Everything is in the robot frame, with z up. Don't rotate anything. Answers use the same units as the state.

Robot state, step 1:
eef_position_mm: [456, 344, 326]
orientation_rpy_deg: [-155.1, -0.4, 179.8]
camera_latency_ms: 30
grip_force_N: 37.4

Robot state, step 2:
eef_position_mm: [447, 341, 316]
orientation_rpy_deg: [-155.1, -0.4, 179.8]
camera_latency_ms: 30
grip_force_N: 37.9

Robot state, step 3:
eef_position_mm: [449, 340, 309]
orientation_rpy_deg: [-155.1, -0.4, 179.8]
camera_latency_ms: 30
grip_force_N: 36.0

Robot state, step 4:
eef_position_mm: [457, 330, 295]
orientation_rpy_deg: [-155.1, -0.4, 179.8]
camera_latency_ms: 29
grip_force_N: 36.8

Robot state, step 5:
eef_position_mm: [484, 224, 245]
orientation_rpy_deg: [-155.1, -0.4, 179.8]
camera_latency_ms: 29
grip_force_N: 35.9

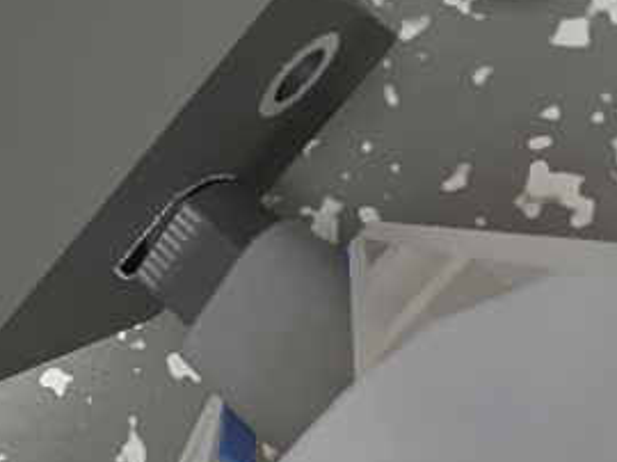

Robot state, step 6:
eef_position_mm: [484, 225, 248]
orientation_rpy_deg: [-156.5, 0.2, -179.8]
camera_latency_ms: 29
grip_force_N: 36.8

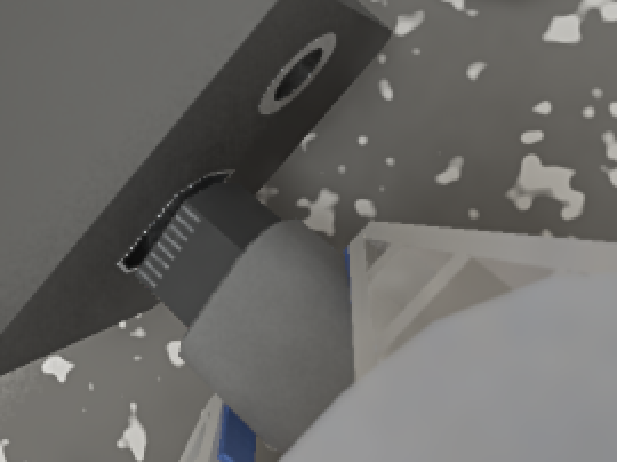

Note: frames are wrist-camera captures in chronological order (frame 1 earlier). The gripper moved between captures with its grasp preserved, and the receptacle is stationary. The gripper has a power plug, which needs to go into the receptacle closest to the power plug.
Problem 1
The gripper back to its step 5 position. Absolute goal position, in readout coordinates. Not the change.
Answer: [484, 224, 245]
